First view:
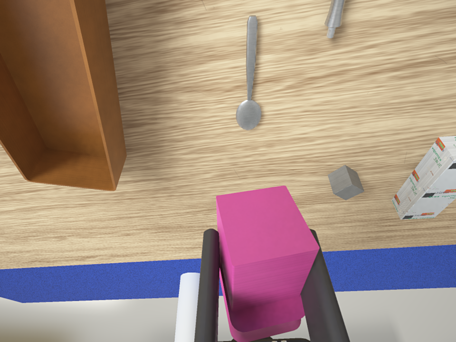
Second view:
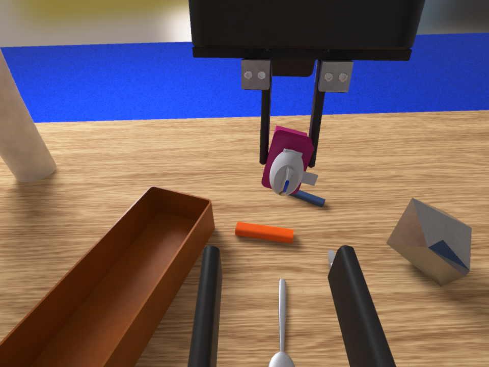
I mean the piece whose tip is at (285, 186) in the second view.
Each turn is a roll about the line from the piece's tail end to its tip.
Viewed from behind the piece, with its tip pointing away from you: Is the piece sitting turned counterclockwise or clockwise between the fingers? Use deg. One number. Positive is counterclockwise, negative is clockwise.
11.9
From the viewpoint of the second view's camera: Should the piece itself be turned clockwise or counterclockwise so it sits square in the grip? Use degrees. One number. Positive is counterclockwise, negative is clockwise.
11.9
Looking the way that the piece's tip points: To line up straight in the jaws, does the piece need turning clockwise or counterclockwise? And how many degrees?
11.9° clockwise
